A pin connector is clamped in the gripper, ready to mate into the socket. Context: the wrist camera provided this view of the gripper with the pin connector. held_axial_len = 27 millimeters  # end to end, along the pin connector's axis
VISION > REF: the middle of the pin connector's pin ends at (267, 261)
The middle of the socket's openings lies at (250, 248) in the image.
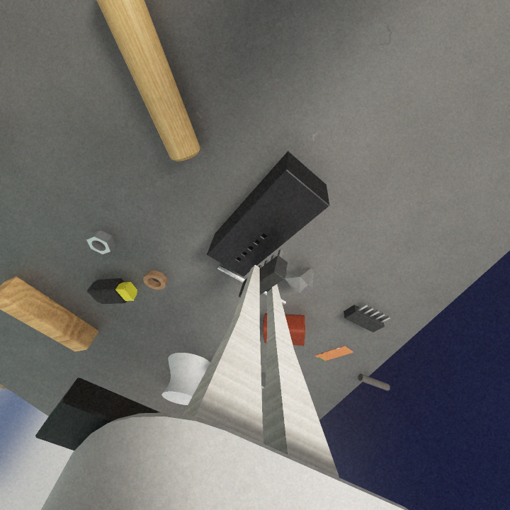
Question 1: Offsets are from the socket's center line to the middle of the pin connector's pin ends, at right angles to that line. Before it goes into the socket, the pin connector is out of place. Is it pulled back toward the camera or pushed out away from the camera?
Pushed out

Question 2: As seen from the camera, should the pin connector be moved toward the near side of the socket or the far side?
near

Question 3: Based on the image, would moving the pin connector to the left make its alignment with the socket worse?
No

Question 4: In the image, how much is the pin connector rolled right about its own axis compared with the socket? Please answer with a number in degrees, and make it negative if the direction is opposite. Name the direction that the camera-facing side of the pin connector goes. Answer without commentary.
0

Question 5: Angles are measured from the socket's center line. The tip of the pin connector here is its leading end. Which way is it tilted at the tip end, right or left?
right

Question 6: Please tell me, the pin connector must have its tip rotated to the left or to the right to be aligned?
To the left.

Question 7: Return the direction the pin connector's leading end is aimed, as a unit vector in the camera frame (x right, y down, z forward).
[0.21, -0.67, 0.71]

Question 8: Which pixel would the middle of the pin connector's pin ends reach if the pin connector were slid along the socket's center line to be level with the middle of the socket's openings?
(267, 257)

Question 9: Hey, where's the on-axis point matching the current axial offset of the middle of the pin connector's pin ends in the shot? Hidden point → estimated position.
(250, 251)

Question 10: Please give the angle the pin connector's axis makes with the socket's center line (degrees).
5°
